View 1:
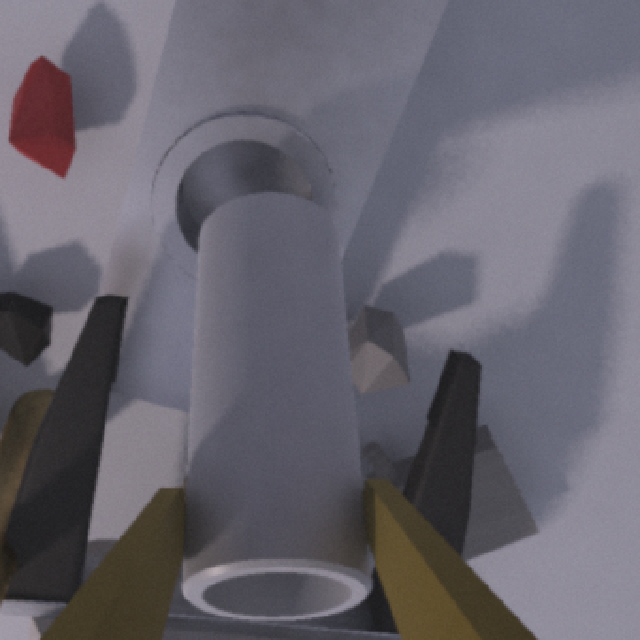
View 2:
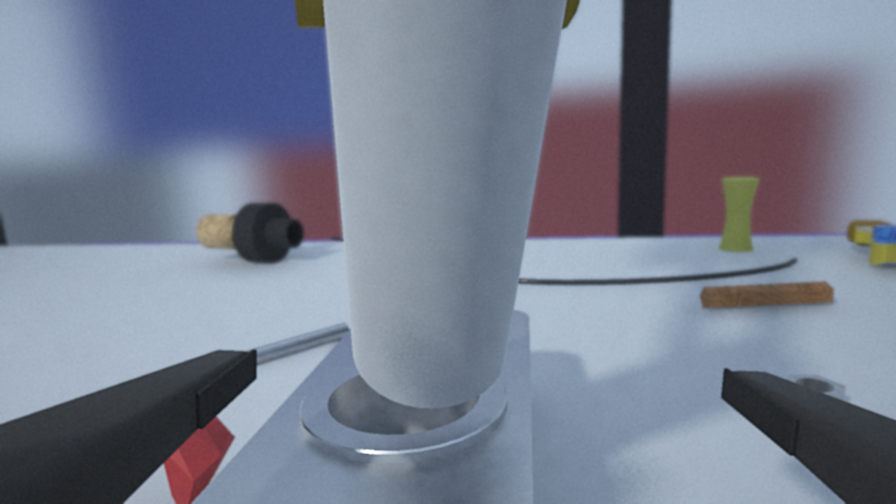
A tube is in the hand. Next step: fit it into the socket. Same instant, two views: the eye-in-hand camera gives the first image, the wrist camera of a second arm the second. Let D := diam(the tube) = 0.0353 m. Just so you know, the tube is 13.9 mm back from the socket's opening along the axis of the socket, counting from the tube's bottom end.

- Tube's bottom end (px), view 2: [430, 344]
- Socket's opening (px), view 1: [244, 208]
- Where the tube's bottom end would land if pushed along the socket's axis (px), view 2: [433, 399]
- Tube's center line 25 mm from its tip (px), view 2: [433, 260]
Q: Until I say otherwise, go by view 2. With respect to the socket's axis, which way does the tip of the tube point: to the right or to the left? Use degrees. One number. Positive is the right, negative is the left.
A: -3
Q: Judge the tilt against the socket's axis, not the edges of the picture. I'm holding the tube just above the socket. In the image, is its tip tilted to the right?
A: No
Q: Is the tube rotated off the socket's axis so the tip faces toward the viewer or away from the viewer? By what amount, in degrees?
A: 26° away
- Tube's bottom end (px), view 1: [268, 243]
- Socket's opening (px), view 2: [404, 394]
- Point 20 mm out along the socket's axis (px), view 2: [399, 316]
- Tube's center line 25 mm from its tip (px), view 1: [270, 323]
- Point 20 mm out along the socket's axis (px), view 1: [242, 235]
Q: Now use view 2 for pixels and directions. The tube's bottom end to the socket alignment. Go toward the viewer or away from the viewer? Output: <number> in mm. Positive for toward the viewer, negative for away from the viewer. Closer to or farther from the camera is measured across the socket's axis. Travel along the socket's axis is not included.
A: -3.8
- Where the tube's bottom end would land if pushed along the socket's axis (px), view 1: [268, 224]
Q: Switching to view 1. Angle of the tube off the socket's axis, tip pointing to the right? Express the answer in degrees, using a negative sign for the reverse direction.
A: -1
